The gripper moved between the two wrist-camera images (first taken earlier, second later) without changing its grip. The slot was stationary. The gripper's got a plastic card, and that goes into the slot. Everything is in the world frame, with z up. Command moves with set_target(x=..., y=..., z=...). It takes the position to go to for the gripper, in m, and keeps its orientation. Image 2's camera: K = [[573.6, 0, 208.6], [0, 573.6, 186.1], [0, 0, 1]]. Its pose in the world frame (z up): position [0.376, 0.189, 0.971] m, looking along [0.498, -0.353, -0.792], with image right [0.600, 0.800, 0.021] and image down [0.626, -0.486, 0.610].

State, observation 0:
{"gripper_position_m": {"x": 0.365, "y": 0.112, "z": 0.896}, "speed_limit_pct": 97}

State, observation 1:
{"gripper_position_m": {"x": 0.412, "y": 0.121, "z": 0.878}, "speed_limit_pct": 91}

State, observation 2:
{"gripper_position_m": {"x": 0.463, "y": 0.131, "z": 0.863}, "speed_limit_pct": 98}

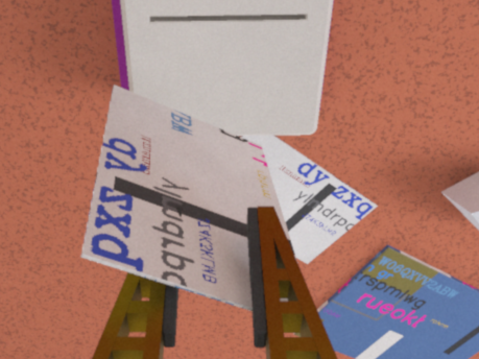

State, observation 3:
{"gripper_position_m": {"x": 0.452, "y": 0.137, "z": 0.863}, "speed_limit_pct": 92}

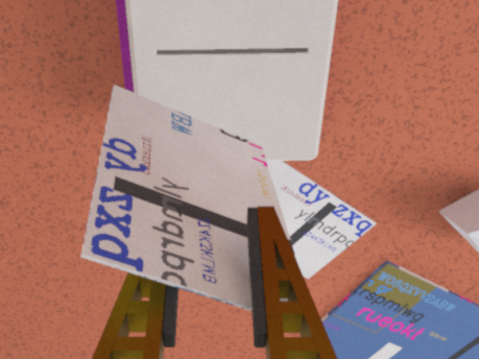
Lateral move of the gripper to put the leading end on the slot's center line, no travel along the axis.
set_target(x=0.453, y=0.155, z=0.863)
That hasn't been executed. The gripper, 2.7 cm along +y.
set_target(x=0.452, y=0.164, z=0.863)
